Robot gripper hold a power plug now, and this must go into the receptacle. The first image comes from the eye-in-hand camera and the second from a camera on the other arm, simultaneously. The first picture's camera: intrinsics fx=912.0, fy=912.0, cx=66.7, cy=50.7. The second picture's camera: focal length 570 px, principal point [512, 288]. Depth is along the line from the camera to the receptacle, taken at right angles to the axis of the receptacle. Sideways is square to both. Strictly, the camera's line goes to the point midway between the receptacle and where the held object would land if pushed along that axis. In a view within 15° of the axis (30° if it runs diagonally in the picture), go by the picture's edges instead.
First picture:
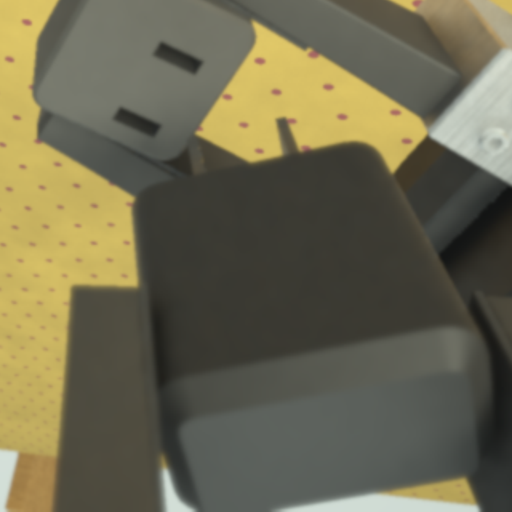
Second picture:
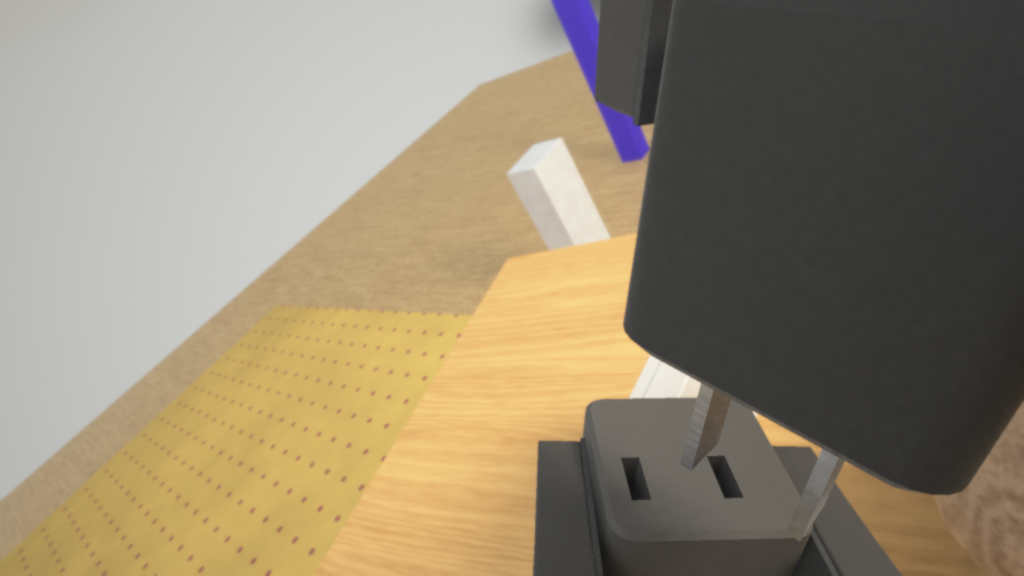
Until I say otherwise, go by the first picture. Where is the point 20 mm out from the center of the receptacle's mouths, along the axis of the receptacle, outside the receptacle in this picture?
[168, 166]
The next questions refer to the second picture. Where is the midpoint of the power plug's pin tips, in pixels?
[748, 486]
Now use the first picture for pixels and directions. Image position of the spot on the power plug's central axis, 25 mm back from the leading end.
[273, 258]
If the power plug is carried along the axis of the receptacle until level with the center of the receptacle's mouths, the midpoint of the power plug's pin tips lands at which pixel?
[228, 104]
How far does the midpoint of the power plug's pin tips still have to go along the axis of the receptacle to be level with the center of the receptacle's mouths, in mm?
11.1 mm
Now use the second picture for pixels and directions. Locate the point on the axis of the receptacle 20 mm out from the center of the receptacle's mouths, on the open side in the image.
[706, 365]
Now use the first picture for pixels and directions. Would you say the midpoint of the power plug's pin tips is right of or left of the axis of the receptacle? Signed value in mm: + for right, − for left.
10.2
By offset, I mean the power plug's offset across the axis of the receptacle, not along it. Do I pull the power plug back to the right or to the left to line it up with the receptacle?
left
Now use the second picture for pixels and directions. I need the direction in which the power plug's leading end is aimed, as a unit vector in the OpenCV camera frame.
[-0.03, 0.86, 0.52]
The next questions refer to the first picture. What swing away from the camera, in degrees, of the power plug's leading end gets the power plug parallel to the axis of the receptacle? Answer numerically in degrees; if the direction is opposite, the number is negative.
-1
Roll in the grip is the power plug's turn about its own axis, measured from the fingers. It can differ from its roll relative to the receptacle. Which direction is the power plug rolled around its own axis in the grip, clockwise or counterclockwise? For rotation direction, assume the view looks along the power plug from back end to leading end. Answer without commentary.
counterclockwise
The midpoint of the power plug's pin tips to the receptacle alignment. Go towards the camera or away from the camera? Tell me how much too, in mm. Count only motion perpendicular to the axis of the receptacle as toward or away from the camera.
4.9 mm towards
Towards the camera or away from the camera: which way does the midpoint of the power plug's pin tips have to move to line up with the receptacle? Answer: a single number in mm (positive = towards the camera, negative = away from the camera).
4.9
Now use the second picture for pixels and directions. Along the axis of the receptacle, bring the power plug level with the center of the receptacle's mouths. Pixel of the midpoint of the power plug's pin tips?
[728, 546]
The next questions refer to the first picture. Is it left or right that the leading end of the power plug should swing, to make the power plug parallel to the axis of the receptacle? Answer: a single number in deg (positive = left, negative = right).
-1
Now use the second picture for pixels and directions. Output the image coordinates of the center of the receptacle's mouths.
[680, 477]
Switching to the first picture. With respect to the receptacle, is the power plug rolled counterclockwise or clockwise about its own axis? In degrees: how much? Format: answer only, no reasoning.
48 deg clockwise
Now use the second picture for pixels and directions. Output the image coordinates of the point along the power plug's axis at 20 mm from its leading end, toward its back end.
[798, 346]
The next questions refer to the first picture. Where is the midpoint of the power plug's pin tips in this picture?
[239, 144]
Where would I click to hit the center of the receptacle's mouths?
[157, 90]
